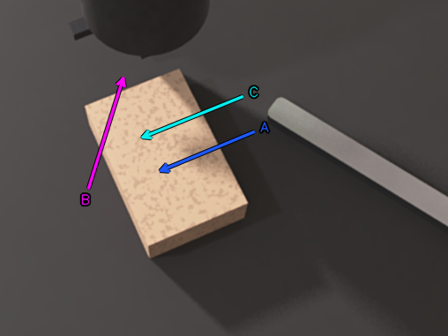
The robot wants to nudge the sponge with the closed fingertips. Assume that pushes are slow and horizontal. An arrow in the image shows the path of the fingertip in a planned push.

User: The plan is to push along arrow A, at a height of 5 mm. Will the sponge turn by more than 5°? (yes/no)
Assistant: no

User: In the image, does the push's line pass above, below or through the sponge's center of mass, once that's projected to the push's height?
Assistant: Through it

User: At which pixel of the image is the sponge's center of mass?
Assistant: (164, 162)

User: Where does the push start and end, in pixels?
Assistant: From (253, 131) to (160, 170)
